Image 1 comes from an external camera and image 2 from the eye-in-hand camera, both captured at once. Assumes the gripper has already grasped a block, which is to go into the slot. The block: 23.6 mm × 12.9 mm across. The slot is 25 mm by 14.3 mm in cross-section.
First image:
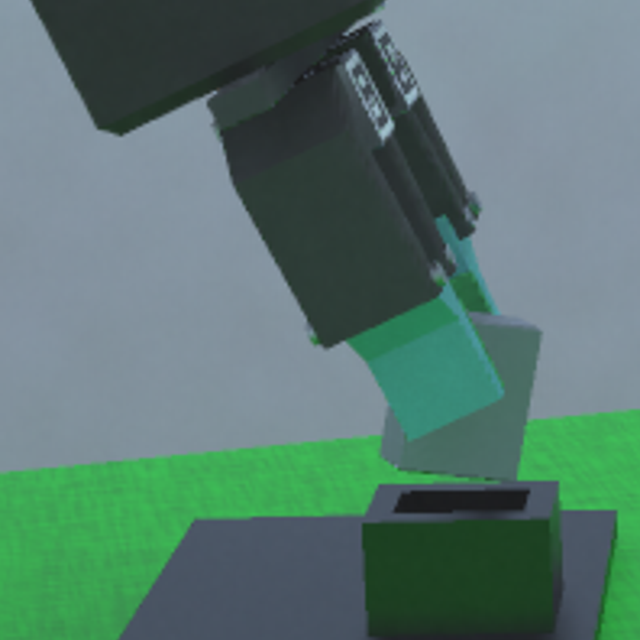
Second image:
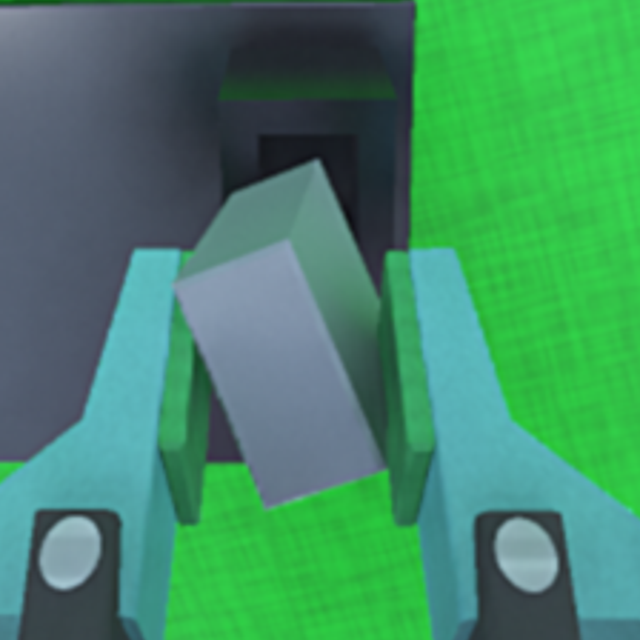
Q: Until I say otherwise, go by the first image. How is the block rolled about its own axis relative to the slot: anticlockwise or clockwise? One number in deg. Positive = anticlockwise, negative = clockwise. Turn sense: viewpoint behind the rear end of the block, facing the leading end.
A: 24.1
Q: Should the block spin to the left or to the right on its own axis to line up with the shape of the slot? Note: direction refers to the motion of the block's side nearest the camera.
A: left
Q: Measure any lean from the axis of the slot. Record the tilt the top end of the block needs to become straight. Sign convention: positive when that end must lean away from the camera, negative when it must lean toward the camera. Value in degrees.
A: -6.6°
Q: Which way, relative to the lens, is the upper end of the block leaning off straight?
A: Away from the lens
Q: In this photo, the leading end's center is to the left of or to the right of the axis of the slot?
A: left
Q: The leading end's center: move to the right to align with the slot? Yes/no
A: yes
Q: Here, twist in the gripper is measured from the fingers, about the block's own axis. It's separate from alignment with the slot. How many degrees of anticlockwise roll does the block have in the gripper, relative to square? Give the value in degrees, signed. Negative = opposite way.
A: 23.3
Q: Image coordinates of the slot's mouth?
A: (462, 501)
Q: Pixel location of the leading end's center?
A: (447, 470)
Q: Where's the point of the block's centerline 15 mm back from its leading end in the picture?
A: (460, 393)
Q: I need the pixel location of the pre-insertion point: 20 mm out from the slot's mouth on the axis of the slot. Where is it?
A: (457, 399)
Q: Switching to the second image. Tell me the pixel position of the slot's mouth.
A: (308, 215)
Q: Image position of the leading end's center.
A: (310, 256)
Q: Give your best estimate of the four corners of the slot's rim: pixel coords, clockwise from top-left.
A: (256, 134), (359, 133), (357, 292), (259, 292)
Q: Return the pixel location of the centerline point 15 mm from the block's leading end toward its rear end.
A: (295, 307)
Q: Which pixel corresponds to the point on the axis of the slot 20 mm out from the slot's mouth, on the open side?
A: (312, 306)
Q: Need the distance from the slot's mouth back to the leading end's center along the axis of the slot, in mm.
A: 6
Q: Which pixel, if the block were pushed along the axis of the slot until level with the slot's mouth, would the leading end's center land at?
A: (309, 231)
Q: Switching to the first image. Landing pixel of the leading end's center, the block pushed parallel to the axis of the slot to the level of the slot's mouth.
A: (448, 501)
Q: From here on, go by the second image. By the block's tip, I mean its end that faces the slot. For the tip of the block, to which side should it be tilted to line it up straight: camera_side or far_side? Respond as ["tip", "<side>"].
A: ["tip", "camera_side"]
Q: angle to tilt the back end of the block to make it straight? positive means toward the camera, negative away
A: -11.9°
